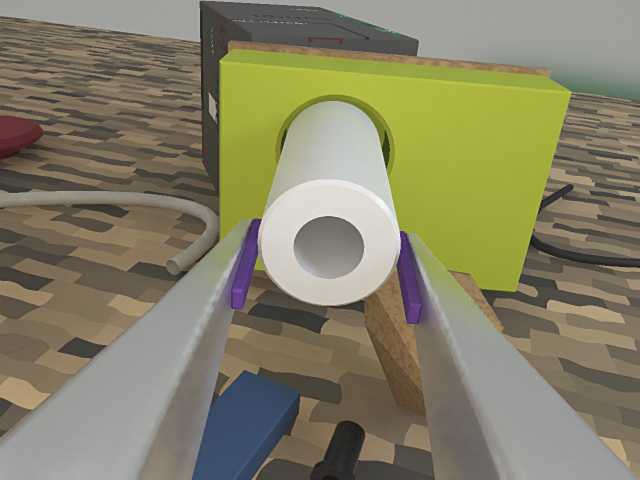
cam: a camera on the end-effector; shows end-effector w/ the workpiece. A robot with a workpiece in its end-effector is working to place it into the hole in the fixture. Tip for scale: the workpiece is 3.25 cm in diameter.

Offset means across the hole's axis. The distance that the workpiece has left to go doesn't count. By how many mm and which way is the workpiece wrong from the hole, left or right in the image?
0.9 mm left
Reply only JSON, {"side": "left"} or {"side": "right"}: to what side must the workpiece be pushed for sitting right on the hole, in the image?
{"side": "right"}
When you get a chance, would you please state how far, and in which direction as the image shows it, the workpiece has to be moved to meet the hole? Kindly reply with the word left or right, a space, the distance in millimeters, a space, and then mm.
right 0.9 mm
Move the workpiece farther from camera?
Yes
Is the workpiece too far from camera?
No
